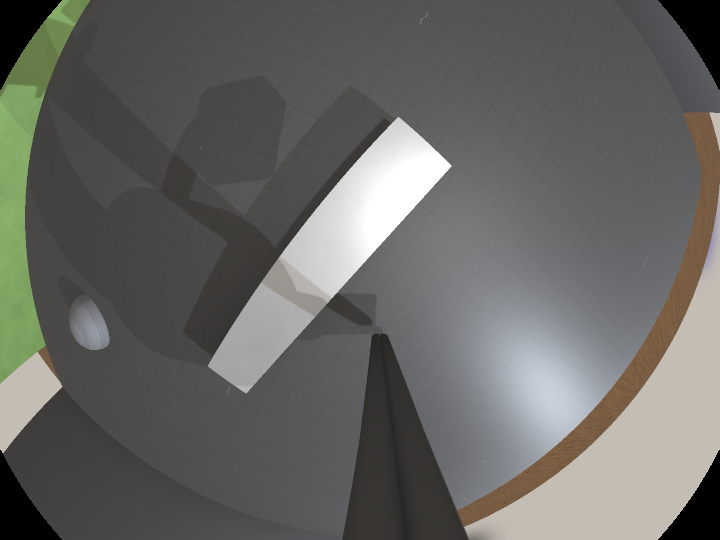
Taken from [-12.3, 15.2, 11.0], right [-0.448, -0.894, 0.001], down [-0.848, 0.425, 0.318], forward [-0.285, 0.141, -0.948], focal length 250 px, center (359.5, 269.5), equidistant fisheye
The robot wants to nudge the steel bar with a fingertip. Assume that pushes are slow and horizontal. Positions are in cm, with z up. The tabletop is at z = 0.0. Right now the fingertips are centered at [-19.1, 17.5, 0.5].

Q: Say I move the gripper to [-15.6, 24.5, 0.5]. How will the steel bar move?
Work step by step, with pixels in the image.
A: The push goes from [379, 336] to [235, 331].
In the image, it goes mostly left.
The center of mass is at [300, 282].
The push's line passes below the center of mass.
Pushing left, below the center of mass, turns it clockwise.
Answer: It slides, and turns clockwise by about 15° (seen from above).
